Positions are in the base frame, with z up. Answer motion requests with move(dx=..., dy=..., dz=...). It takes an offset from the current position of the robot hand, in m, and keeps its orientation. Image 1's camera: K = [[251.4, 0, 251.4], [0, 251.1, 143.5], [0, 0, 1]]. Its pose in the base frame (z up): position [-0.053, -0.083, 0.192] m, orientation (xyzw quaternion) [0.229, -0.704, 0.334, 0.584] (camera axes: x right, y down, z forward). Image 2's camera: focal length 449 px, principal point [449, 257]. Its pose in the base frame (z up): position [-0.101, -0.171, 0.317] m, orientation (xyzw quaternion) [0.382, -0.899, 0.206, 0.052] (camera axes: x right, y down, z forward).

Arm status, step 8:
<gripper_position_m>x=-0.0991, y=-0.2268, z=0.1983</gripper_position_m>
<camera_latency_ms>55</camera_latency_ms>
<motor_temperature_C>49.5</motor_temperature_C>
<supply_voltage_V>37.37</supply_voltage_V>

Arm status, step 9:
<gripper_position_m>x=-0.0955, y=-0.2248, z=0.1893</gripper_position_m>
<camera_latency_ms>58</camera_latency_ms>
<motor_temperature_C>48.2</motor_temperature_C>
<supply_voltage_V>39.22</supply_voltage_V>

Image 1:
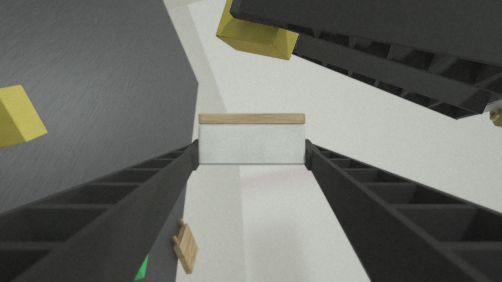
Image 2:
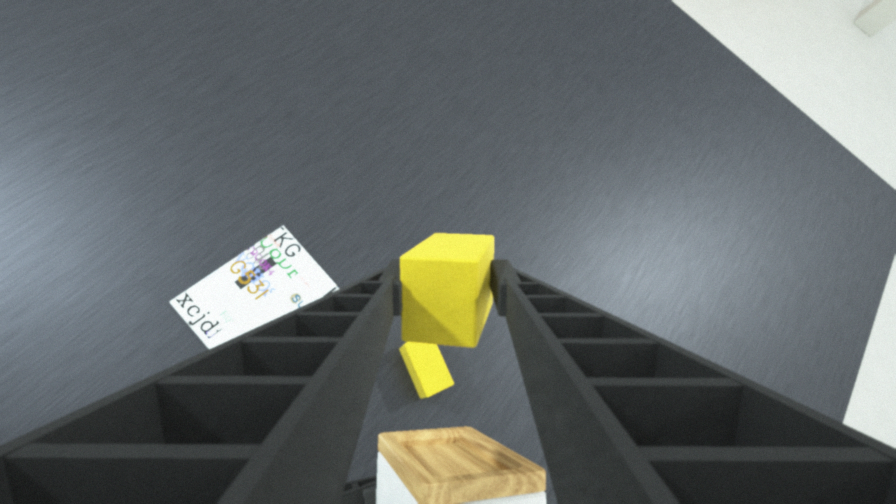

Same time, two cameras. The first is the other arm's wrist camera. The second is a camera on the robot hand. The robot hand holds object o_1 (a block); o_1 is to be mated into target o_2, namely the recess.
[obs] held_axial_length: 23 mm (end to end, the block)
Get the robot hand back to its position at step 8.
move(dx=-0.0036, dy=-0.0020, dz=0.0090)

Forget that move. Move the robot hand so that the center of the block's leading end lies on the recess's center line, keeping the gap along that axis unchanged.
move(dx=-0.0001, dy=-0.0001, dz=0.0000)

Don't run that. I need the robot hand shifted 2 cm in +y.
move(dx=0.0000, dy=0.0200, dz=0.0000)
